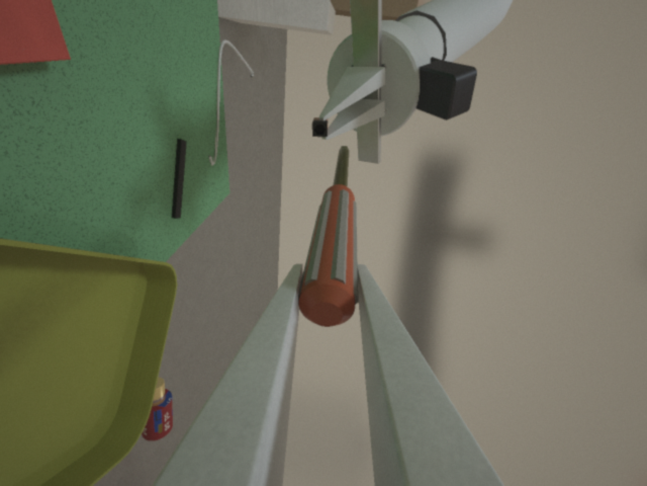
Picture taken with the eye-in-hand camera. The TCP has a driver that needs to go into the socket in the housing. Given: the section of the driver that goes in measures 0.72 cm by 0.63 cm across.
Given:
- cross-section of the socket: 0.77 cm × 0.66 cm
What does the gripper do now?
Tilt the driver's rear end 4° to the right, pivoting on its tip. Move the driver 1.7 cm to the left and 1.3 cm toward the top of the picture. Then slide it straight in.
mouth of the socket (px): (319, 129)
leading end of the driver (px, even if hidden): (344, 150)
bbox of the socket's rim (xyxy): [314, 124, 325, 134]
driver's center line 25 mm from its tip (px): (342, 160)
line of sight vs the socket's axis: 10°
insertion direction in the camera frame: [0.02, -0.51, 0.86]
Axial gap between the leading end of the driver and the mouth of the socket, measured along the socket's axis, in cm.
Can't tell exactly when looking along the axis: roughly 0 to 1.9 cm. A side view would settle it.
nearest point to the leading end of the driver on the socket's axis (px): (319, 129)
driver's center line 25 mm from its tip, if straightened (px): (345, 159)
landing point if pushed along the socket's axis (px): (344, 150)
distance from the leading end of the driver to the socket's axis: 2.1 cm
